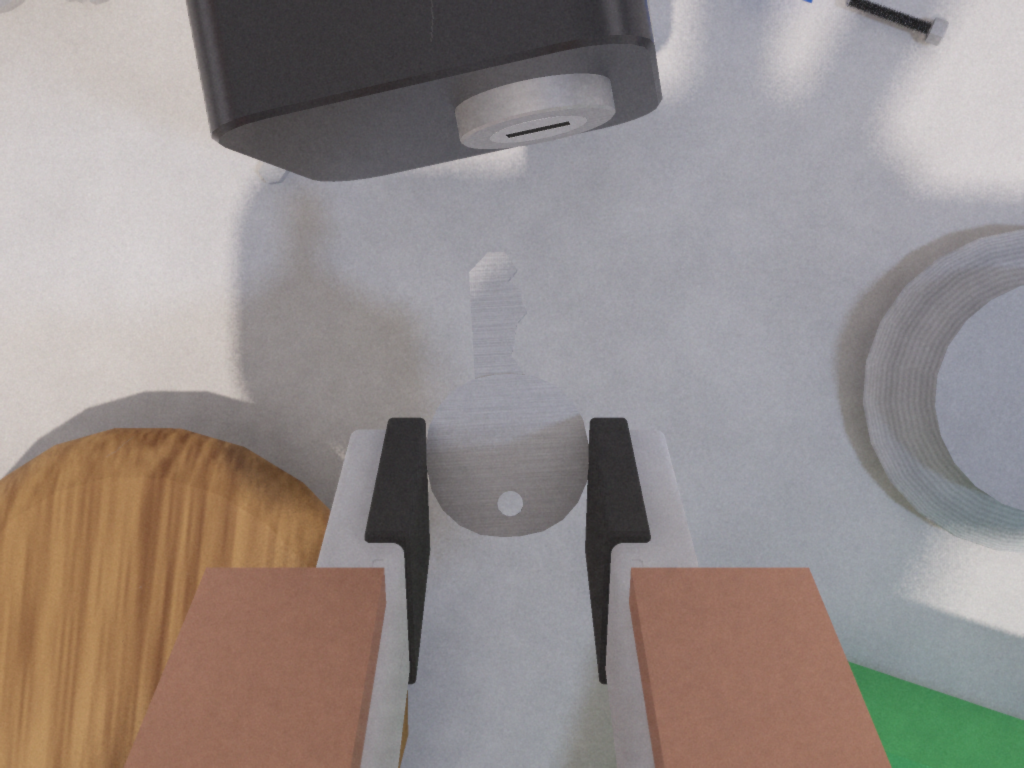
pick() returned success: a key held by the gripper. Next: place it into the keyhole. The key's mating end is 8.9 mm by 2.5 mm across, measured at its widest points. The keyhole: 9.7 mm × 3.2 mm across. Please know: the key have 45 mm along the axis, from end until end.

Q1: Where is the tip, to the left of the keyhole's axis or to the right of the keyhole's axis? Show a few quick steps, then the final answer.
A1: Tip at (496, 253), keyhole at (538, 129)
Gap along the axis ≈ 16.4 mm
Pushed straight in, it lands at (477, 152)
Its miss has a component of 63.6 px to the left
Scale that way ≈ 6.44 px/mm
Offset = 63.6 / 6.44 = 9.9 mm
So: Left

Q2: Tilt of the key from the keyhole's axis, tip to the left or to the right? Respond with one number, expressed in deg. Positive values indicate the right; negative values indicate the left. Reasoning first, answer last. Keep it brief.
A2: Tip at (496, 253)
30 mm back along its center line: (506, 440)
If it were straight, that would be at (529, 437)
The difference has a component of 22.3 px to the left
At about 6.27 px/mm, that's 22.3 / 6.27 = 3.6 mm
Its tail end leans asin(3.6 / 30) = 7° that way, so its tip points to the right
So: 7

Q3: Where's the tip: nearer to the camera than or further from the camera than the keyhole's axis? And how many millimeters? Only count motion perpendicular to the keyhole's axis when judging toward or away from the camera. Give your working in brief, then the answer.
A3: Tip at (496, 253), keyhole at (538, 129)
Gap along the axis ≈ 16.4 mm
Pushed straight in, it lands at (477, 152)
Its miss has a component of 11.5 px further from the camera
Scale that way ≈ 1.21 px/mm
Offset = 11.5 / 1.21 = 9.5 mm
So: Further, 9.5 mm

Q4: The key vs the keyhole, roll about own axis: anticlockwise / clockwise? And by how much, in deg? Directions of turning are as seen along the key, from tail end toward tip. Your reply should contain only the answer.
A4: Clockwise, 10°

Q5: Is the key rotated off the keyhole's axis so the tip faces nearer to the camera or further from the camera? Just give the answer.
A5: Further

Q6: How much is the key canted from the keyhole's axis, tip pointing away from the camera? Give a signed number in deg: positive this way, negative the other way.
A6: 6
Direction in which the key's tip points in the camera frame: [-0.06, -1.00, 0.08]
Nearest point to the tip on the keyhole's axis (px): (557, 236)
